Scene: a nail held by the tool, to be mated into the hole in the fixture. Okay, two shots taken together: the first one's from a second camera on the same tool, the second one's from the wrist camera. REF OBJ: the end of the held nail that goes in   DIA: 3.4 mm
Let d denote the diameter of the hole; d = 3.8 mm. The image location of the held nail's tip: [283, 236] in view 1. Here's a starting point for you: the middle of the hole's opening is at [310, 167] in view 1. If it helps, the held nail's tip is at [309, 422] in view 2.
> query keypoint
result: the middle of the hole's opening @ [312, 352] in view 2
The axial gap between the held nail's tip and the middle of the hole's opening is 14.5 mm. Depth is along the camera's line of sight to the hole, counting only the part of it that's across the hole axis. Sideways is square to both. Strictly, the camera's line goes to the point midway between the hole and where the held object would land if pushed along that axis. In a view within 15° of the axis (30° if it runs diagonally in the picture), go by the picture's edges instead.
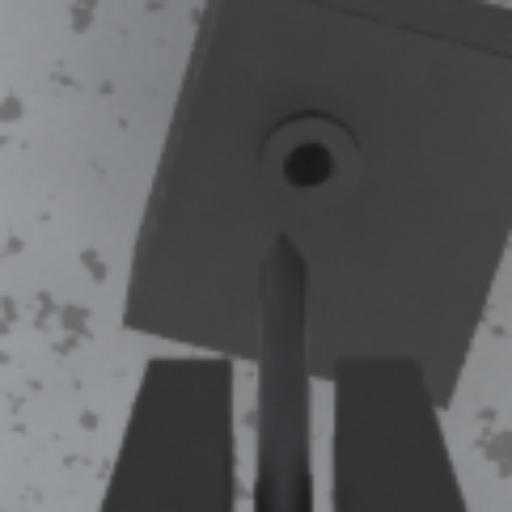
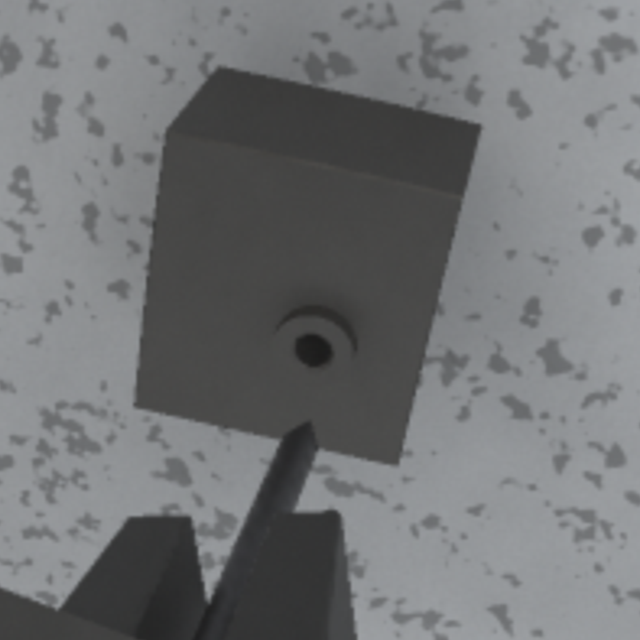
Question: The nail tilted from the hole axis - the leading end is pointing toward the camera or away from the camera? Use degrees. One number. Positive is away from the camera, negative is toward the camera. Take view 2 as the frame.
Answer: 8
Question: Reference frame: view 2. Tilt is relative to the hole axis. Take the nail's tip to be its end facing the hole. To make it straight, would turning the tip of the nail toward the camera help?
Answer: Yes
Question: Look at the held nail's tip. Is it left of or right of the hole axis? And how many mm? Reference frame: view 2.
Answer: right, 2 mm
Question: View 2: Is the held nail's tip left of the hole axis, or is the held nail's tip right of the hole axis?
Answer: right
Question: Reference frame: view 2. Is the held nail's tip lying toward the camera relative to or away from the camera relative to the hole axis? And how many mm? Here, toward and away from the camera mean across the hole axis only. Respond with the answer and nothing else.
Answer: toward, 2 mm
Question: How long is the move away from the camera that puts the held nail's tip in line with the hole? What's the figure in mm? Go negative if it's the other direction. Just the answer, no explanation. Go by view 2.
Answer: 2
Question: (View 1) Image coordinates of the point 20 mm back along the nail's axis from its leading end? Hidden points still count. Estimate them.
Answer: [283, 379]
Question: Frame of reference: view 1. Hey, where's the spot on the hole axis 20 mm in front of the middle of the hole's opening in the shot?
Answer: [320, 253]
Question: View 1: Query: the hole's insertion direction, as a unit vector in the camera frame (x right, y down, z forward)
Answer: [-0.02, -0.16, 0.99]
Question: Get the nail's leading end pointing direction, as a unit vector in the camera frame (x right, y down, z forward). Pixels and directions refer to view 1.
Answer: [0.00, -0.30, 0.96]
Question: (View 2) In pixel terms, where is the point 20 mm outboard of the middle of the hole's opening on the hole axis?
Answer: [271, 463]
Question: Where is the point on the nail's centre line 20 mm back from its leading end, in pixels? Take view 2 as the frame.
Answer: [264, 527]
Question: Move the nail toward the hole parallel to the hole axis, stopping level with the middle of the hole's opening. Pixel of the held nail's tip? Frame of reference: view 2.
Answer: [336, 346]
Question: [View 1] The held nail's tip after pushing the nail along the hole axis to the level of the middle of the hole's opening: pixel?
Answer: [279, 175]
